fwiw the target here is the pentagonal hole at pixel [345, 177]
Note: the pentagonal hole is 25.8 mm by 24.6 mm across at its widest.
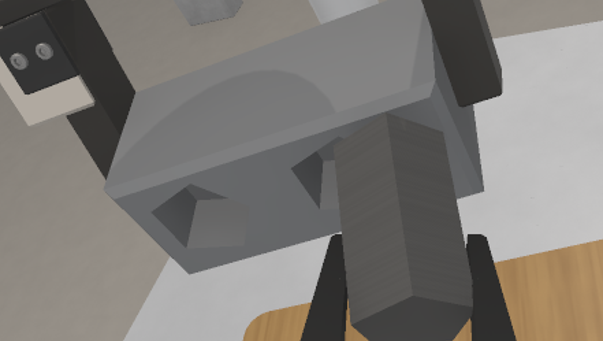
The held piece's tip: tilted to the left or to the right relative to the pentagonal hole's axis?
left
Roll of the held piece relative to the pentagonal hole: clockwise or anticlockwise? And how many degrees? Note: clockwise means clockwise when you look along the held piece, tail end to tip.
0 degrees
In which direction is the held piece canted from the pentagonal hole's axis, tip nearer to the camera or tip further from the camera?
nearer
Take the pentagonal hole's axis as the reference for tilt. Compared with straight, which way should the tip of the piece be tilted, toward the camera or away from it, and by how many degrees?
Away from the camera, 9°
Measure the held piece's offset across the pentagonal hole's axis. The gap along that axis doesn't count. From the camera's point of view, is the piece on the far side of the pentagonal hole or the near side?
The near side
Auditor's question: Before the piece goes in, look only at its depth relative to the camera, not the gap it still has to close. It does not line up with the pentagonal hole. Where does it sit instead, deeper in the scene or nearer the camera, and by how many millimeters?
Nearer the camera, 15.7 mm
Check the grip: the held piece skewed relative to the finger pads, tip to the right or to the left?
left
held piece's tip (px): x=389, y=150
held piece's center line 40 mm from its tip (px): x=412, y=308
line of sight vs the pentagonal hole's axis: 45 degrees
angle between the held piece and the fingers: 14 degrees
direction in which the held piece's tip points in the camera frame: [-0.12, -0.85, 0.51]
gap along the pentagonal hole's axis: 6.8 mm
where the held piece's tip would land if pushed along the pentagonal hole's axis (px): x=389, y=129
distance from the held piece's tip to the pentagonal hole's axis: 18.8 mm
